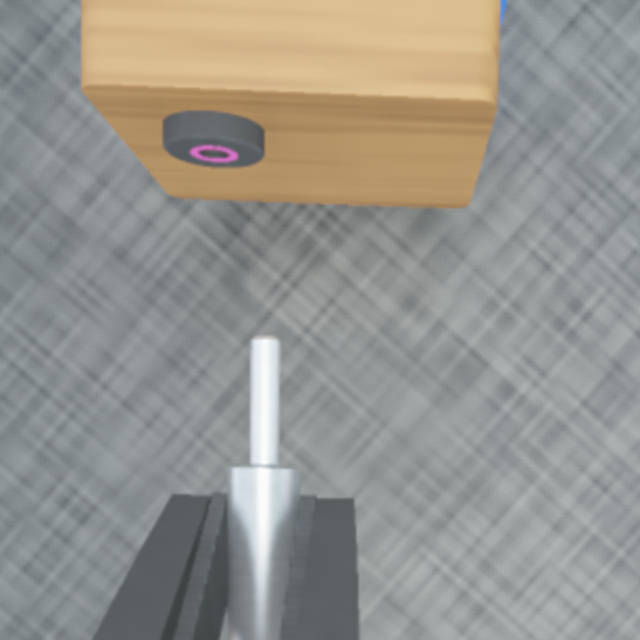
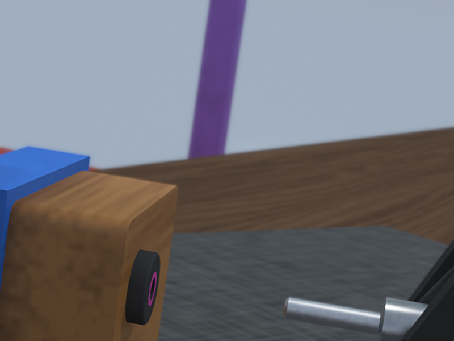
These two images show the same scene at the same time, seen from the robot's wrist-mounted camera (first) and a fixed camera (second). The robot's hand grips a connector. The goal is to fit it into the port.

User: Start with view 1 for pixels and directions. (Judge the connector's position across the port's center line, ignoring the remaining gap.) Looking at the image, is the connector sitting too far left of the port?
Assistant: No
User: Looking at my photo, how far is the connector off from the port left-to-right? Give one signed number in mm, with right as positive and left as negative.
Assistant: +7 mm
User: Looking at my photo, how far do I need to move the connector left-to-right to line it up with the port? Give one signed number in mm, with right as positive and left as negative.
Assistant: -7 mm
